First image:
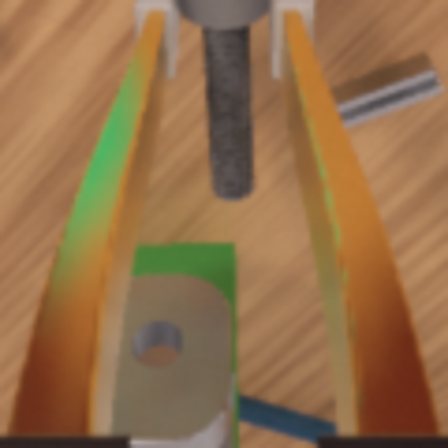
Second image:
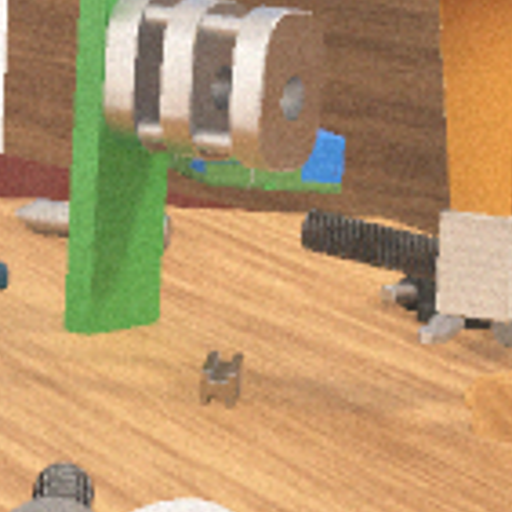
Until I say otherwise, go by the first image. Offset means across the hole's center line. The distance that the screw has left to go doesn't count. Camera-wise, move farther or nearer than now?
Nearer

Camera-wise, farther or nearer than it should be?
Farther

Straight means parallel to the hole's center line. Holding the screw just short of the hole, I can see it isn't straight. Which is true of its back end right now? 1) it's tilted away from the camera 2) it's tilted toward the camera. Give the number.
1

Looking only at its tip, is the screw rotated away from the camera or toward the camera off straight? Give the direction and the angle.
Toward the camera, 3°

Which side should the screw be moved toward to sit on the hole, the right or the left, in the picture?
left

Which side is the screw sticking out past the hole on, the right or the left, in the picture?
right

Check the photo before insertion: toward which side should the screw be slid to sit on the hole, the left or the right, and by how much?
The left, 17 mm
